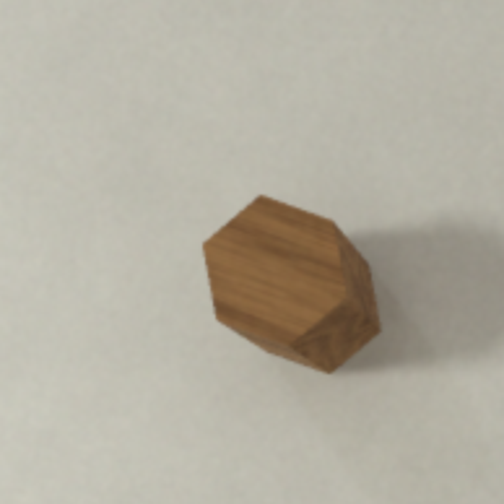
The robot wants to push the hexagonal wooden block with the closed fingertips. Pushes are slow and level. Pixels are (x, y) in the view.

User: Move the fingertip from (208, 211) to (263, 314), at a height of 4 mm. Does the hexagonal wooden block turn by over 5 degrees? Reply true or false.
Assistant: true
